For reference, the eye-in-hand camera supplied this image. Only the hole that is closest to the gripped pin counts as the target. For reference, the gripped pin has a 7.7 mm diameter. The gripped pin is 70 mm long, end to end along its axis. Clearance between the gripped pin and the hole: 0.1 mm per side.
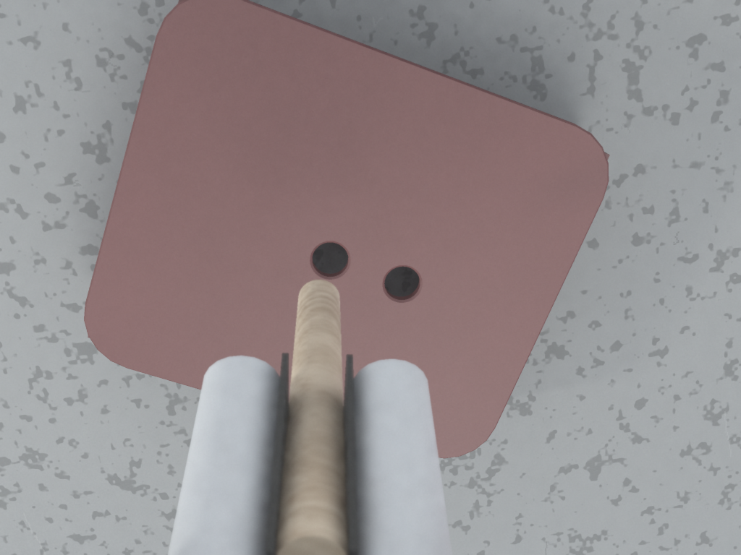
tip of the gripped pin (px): [319, 298]
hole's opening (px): [330, 260]
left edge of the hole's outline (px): [312, 260]
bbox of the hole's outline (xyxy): [312, 243, 348, 277]
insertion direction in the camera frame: [-0.05, -0.34, 0.94]
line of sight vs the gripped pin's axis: 23 degrees
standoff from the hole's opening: 25.6 mm
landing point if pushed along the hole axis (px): [320, 255]
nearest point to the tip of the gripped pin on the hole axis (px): [330, 303]
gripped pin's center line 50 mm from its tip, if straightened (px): [315, 441]

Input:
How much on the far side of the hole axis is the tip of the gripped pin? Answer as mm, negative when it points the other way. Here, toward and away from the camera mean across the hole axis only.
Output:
-1.0

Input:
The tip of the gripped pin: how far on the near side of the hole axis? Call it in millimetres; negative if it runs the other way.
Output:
1.0

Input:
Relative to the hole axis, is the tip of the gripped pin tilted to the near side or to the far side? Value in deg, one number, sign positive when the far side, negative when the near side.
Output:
-2

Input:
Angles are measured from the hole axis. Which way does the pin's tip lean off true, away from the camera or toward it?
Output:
Toward

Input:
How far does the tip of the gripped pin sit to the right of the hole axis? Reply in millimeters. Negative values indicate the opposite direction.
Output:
-2.2

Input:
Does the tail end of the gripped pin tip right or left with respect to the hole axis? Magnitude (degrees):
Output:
0 degrees
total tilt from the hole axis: 2 degrees
